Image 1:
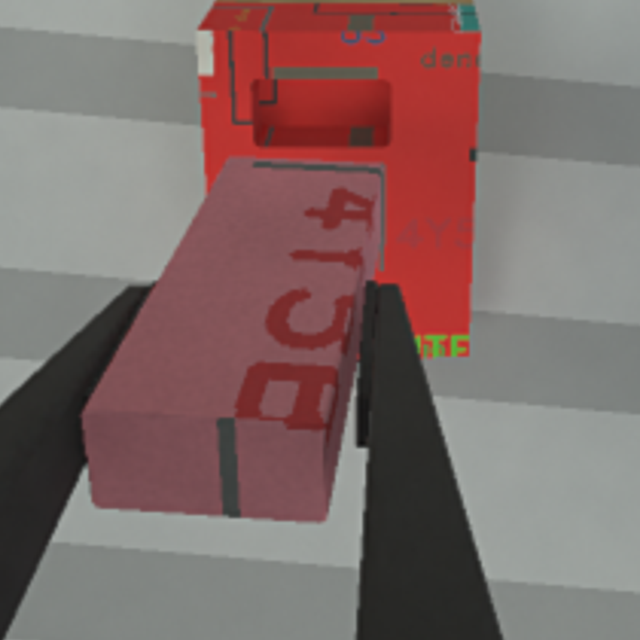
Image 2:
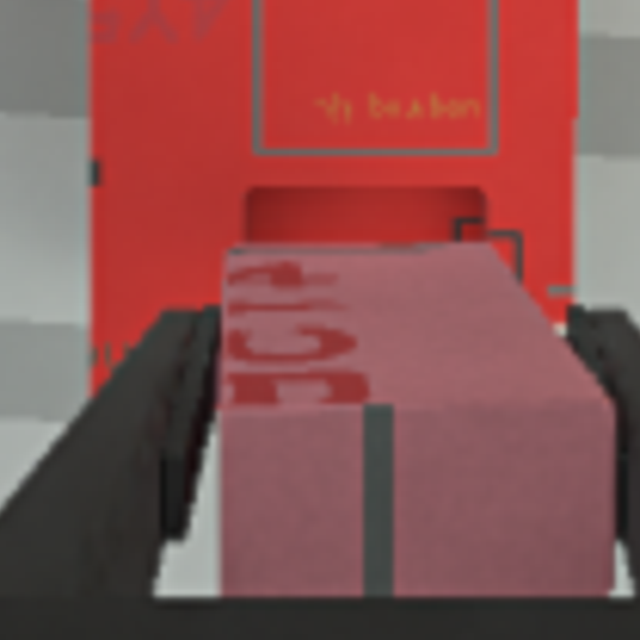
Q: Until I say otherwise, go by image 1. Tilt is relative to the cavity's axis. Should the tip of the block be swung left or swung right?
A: It should be swung left.
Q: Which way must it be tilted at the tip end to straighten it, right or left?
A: left
